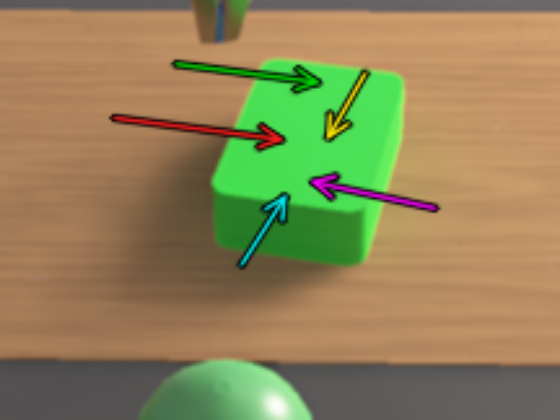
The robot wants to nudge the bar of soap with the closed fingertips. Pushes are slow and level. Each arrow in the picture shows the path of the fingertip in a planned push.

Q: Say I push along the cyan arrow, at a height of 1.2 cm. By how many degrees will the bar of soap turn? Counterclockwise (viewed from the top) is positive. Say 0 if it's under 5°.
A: 0
